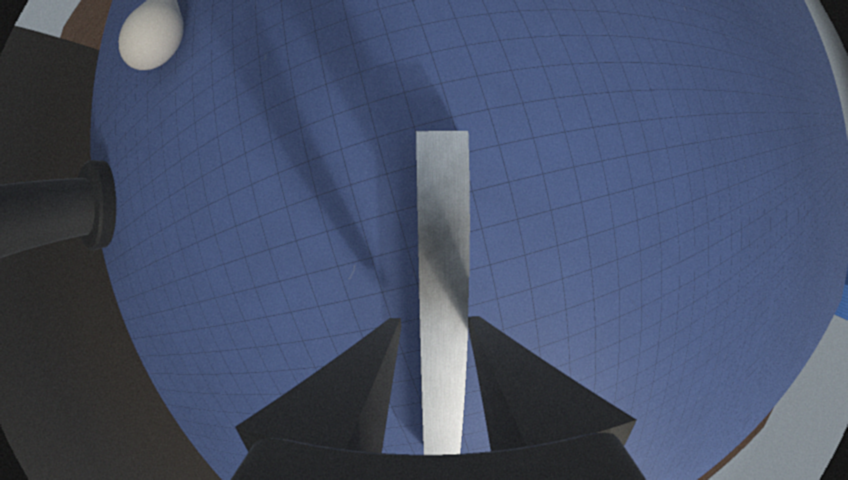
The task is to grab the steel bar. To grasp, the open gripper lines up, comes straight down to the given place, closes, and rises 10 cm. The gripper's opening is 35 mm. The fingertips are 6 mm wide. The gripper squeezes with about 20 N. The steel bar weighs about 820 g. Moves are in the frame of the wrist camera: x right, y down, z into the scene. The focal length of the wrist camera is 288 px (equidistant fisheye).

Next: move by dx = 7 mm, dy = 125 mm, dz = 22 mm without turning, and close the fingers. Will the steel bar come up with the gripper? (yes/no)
no

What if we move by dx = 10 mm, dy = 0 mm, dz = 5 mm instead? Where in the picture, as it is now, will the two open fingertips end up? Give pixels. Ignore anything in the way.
(420, 319) and (484, 317)

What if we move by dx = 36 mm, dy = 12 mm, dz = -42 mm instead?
(483, 378) and (563, 369)
